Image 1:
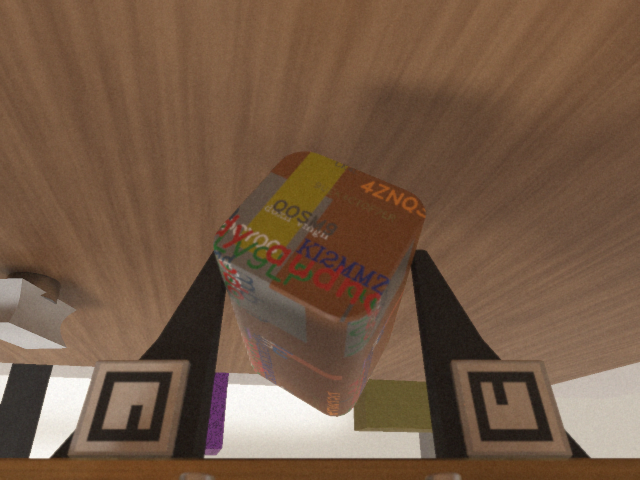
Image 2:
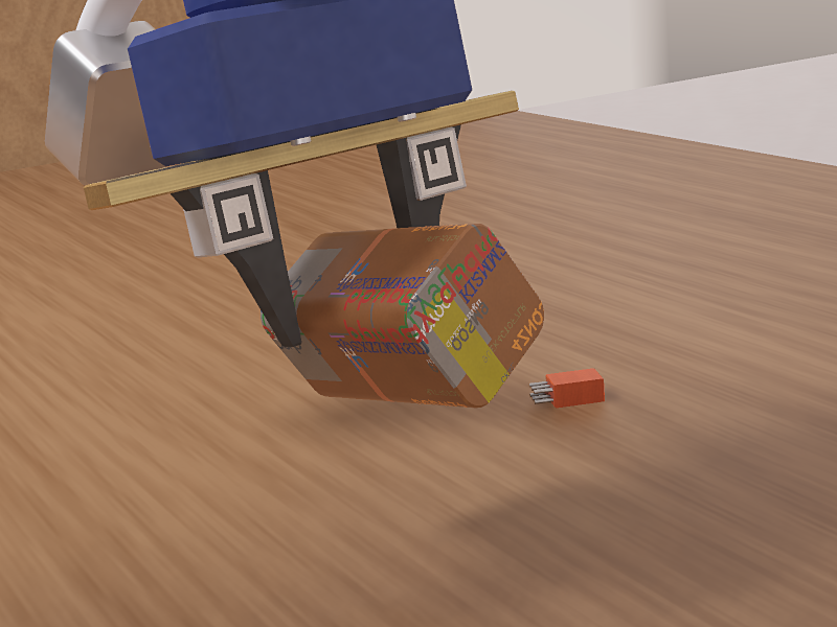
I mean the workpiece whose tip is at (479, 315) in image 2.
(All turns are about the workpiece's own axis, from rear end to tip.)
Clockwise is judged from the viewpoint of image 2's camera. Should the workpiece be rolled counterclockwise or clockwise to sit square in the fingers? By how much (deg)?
31° clockwise
